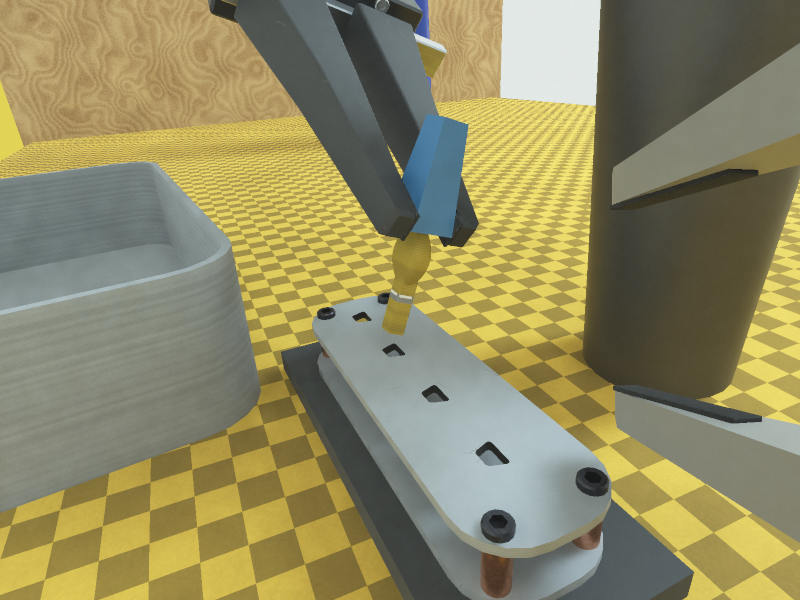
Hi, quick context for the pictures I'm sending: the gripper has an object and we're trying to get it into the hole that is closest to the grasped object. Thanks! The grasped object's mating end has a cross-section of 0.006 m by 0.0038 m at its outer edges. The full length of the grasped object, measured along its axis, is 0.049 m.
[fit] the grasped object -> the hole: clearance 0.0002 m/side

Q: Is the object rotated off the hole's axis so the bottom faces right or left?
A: left

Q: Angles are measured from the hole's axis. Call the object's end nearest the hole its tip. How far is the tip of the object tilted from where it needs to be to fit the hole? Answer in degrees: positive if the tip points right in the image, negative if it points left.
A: -18°

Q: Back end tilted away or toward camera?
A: away
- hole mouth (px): x=392, y=351
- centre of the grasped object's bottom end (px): x=391, y=330
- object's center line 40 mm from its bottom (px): x=436, y=162
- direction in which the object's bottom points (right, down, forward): [-0.25, 0.93, 0.28]
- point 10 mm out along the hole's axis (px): x=390, y=314
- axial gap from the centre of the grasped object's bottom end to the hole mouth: 5.7 mm
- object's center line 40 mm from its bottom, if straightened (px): x=379, y=159
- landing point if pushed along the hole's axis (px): x=392, y=350
